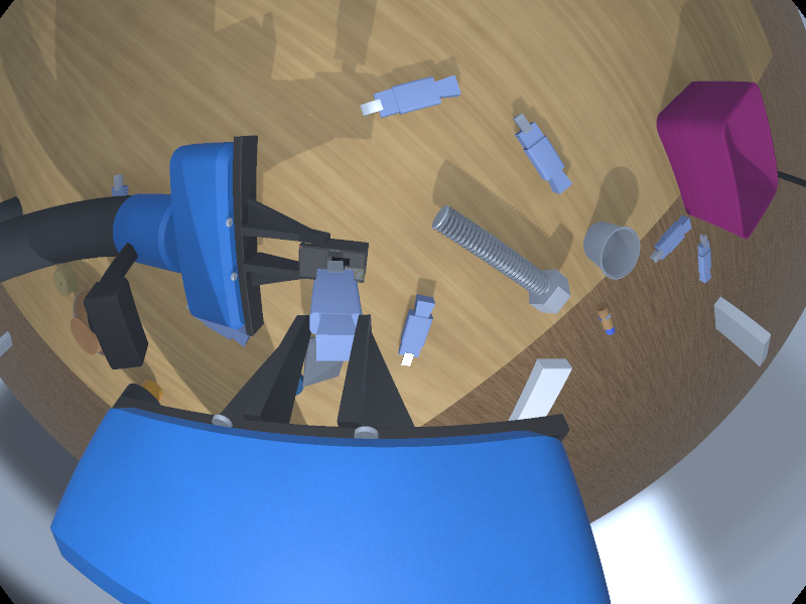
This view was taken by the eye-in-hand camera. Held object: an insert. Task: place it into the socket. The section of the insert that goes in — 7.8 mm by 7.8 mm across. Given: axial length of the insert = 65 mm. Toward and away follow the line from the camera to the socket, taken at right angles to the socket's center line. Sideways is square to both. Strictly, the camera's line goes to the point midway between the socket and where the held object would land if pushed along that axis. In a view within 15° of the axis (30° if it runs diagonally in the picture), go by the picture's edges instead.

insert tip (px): (335, 267)
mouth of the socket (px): (340, 266)
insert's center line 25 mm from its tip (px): (335, 290)
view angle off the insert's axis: 24.5°
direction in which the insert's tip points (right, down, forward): [-0.20, -0.51, 0.83]
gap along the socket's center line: 2.3 mm
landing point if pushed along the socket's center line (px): (335, 265)
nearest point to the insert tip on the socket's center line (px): (339, 267)
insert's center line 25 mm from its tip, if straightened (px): (325, 290)
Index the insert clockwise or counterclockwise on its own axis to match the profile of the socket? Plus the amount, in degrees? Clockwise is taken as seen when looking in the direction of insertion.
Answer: 0.0°
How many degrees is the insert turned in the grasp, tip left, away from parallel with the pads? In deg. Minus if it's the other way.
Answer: 10.5
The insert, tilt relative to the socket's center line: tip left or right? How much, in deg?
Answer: 9.4° left
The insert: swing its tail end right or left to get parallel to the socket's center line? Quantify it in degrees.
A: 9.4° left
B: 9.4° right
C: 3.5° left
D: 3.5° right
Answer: A
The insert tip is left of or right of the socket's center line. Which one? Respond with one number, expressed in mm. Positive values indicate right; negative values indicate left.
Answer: -2.3
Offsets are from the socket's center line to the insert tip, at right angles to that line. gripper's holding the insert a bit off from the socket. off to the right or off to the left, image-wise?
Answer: to the left
